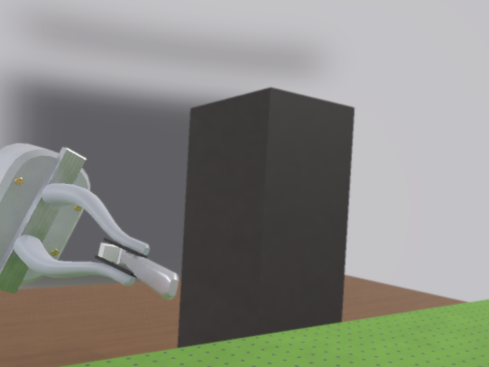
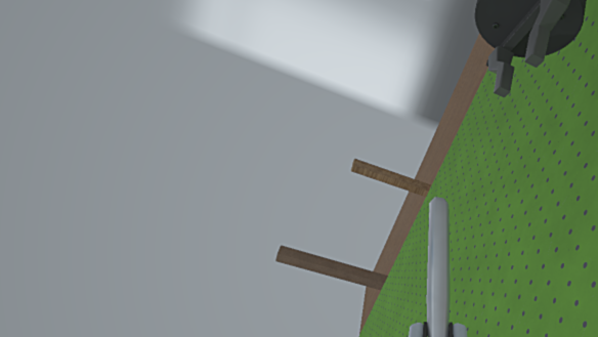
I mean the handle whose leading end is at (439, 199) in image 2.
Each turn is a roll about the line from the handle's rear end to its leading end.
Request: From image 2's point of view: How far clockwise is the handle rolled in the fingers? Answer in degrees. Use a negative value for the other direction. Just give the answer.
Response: 13.7
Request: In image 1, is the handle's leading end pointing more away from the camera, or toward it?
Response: toward
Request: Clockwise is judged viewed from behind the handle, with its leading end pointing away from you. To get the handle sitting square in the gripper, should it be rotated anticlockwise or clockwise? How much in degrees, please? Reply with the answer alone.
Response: 13.7 degrees anticlockwise
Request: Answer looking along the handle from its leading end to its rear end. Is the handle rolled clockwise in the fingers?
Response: no
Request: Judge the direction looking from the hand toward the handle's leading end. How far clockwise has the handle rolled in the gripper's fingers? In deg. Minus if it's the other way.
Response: 13.7
